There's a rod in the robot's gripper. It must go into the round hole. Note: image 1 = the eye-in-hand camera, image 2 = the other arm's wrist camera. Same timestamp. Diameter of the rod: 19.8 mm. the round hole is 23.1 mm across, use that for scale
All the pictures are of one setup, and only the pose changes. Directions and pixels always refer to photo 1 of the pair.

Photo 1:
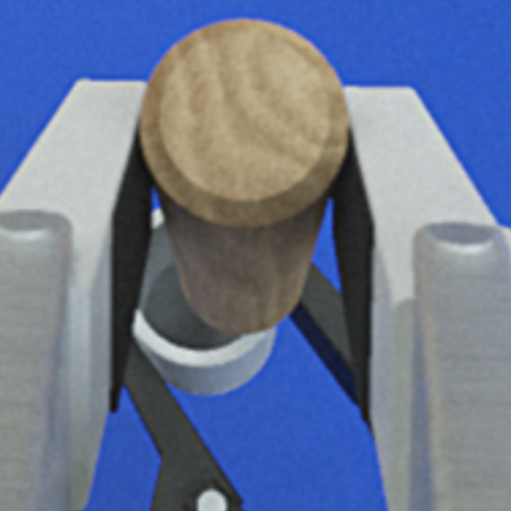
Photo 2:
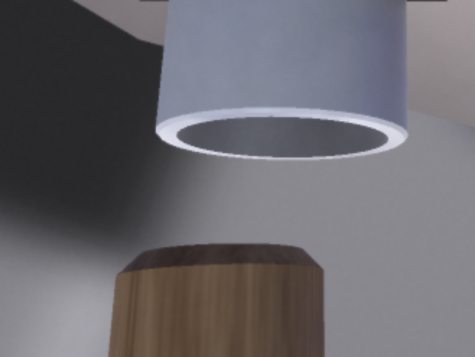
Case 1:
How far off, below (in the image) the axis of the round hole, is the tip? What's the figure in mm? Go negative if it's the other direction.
1.2

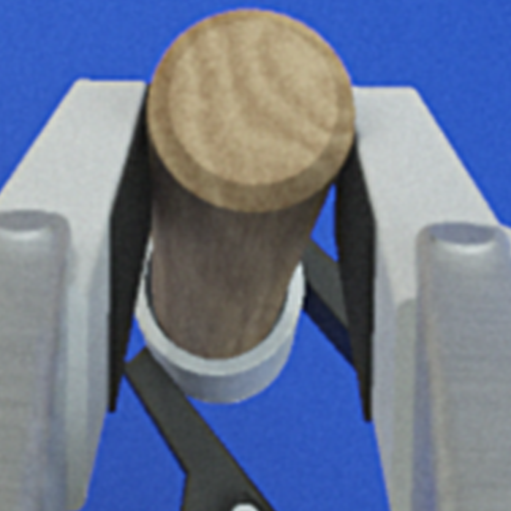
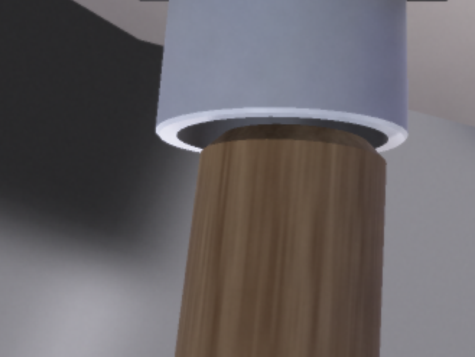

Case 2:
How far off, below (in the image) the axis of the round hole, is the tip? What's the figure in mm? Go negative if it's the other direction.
2.1

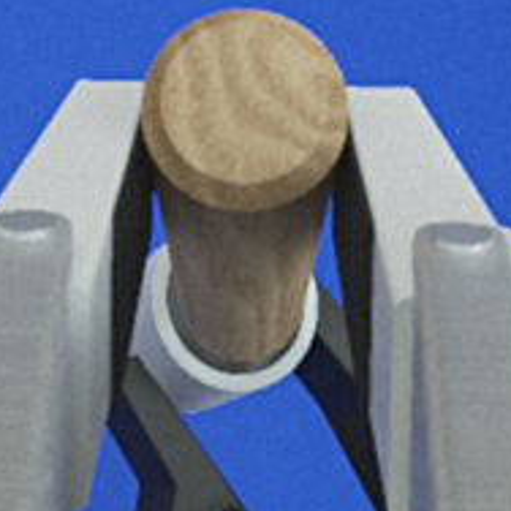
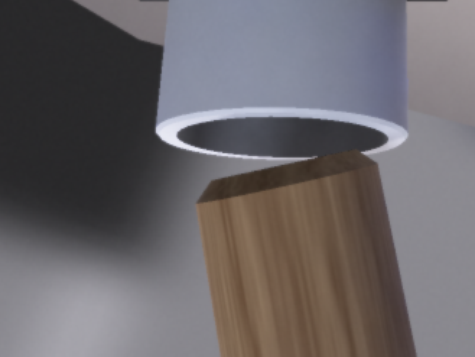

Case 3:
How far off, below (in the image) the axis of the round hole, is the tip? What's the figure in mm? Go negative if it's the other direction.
0.3

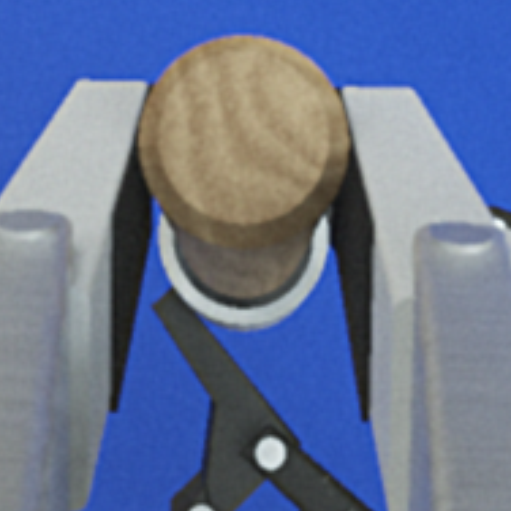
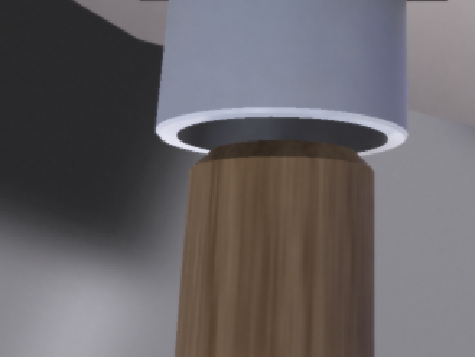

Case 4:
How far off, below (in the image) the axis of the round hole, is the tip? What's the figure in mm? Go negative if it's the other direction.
0.0
